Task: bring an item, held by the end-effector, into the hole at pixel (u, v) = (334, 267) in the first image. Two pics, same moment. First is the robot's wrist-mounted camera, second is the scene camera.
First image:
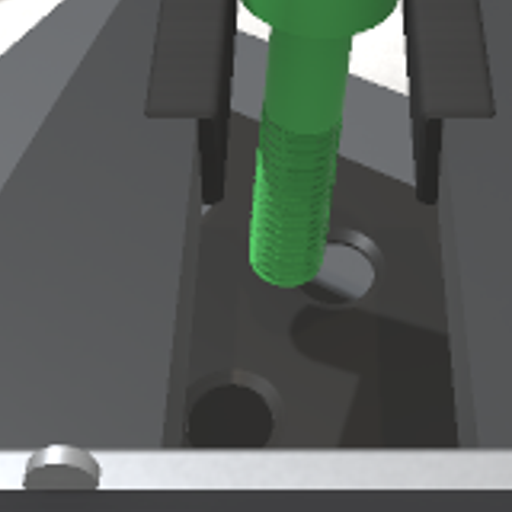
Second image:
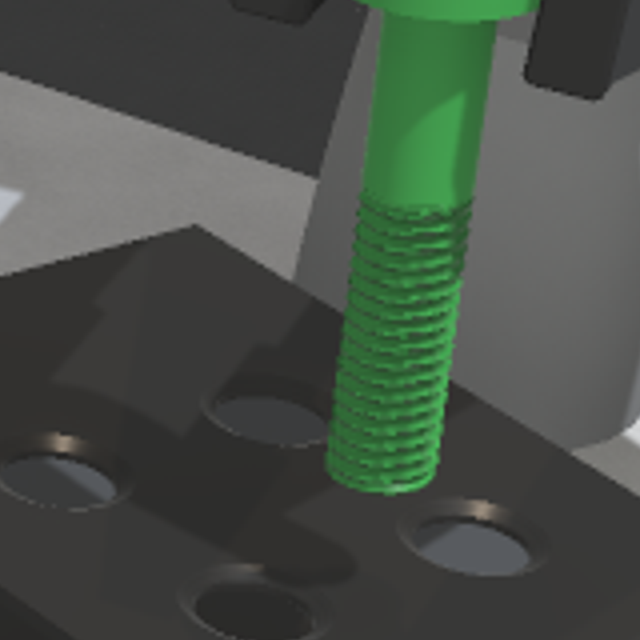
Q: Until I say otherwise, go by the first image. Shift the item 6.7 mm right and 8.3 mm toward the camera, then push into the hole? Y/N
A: No. That move goes the wrong way. Tilt the item's back end 5.1° left, pivoting on its tip. Shift the item 6.7 mm right and 8.3 mm away from the camera. Then push it straight in.
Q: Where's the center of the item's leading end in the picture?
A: (285, 258)
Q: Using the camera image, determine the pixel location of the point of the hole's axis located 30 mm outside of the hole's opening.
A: (336, 113)
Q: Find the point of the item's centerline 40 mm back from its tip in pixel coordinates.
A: (311, 28)
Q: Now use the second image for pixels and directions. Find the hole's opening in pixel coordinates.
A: (255, 604)
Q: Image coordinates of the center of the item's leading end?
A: (379, 471)
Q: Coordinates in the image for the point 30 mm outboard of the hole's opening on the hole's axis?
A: (321, 311)
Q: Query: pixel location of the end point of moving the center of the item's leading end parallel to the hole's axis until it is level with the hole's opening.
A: (352, 585)
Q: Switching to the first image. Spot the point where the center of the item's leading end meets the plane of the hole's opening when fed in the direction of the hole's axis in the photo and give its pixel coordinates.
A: (287, 317)
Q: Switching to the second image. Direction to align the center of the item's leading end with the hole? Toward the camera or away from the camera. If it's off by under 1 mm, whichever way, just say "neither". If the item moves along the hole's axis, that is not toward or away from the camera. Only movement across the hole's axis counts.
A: toward
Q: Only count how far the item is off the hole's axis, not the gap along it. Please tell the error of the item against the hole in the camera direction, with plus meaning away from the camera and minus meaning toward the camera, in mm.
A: +6.9 mm
